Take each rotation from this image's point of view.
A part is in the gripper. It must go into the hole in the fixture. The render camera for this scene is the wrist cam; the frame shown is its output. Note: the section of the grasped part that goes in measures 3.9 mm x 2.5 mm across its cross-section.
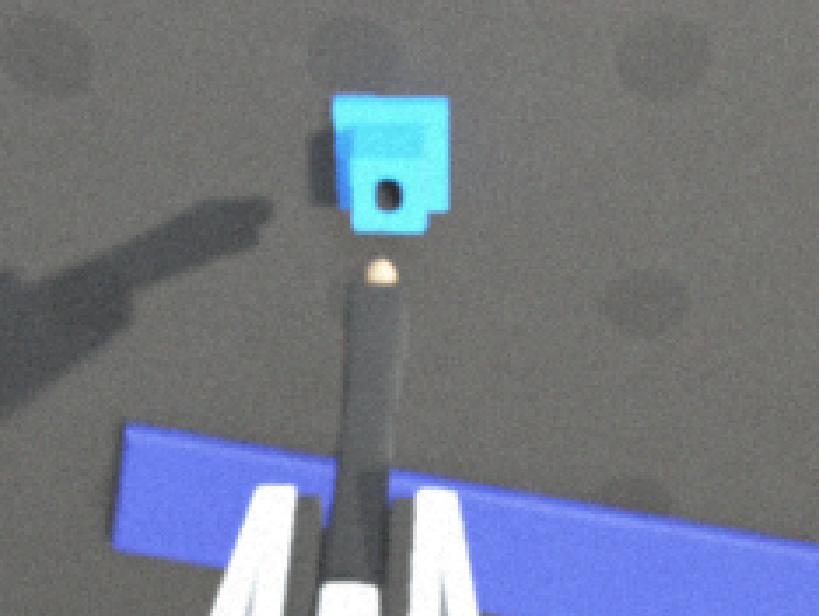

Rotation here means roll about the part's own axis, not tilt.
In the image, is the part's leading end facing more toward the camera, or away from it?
Away
